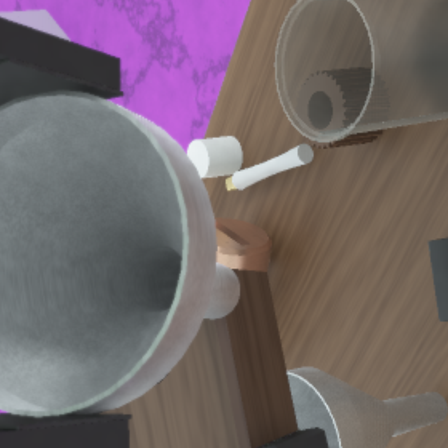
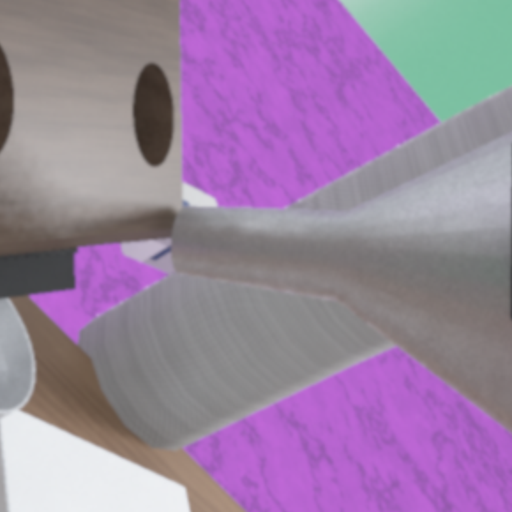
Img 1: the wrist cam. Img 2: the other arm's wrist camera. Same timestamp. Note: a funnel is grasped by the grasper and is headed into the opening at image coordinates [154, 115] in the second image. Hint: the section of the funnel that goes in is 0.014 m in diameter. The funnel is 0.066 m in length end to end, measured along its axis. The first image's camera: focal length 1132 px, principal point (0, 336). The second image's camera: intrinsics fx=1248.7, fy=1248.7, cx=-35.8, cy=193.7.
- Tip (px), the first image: (214, 291)
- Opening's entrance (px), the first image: (141, 349)
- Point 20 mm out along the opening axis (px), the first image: (87, 350)
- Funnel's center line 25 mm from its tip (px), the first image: (158, 279)
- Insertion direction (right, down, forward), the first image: [0.63, 0.00, 0.78]
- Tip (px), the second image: (183, 239)
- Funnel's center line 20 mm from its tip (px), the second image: (305, 252)
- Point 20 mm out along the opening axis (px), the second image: (277, 109)
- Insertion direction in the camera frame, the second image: [-0.85, 0.01, 0.53]
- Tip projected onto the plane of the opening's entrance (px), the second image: (174, 239)
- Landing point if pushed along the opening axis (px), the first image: (217, 291)
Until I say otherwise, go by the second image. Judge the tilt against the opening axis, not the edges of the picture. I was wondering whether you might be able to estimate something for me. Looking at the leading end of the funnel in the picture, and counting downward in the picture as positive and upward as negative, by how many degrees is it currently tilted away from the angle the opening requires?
-5°
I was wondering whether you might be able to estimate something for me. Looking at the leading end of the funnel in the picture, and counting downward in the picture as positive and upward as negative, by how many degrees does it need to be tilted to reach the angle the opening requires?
+5°
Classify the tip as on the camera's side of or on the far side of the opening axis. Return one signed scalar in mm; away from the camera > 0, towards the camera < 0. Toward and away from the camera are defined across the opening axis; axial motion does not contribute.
7.7
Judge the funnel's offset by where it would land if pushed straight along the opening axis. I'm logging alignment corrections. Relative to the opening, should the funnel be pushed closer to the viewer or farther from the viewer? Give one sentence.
It should be pushed closer to the viewer.
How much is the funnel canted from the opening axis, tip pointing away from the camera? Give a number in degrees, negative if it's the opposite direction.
-2
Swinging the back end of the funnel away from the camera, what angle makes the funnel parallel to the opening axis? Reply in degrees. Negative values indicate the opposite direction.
-2
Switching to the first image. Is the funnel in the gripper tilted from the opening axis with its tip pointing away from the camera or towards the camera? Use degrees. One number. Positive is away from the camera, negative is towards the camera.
5
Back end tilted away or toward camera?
toward
